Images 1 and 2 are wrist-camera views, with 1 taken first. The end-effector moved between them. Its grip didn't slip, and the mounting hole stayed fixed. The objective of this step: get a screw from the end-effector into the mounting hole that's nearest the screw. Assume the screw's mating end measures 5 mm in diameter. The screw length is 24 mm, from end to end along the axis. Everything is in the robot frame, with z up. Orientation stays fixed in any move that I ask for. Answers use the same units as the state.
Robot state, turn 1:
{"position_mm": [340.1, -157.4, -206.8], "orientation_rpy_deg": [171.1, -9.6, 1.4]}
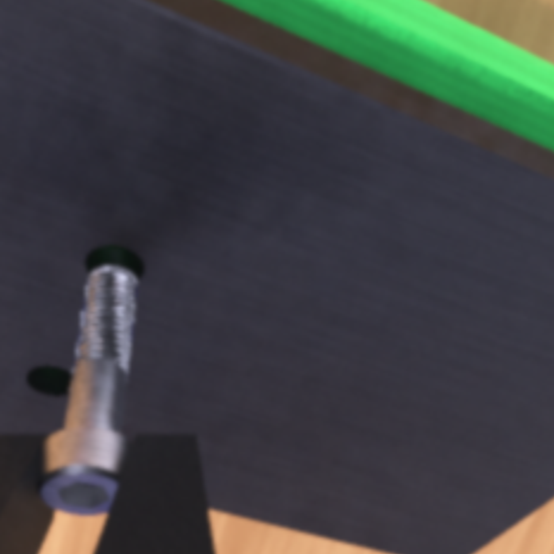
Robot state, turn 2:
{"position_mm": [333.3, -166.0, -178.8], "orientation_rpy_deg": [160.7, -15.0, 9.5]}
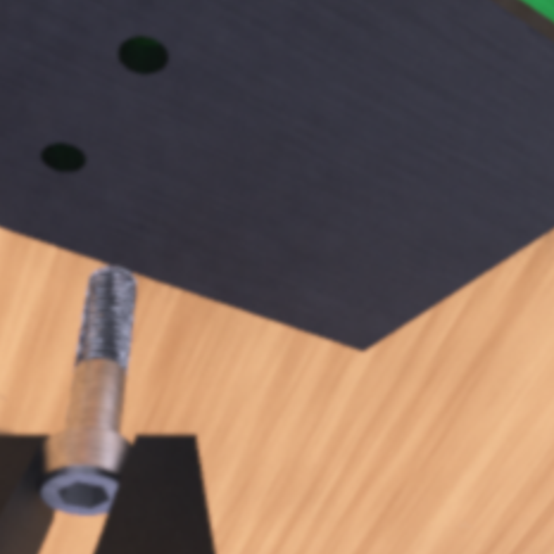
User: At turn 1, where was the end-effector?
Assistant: [340.1, -157.4, -206.8]

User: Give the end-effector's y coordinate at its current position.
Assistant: -166.0 mm

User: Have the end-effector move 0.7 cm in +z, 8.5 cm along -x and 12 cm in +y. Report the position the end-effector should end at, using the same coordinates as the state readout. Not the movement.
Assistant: [248.3, -46.0, -171.8]
